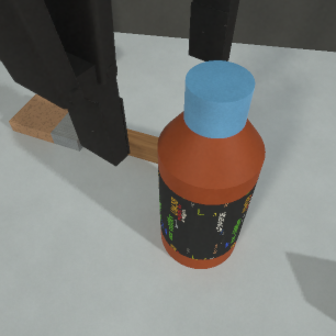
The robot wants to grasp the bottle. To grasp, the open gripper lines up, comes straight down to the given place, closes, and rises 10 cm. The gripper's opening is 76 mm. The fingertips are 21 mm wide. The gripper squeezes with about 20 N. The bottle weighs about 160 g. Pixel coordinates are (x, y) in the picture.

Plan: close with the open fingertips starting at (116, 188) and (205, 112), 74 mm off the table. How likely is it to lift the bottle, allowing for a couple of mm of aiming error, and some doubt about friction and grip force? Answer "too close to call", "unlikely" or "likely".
too close to call
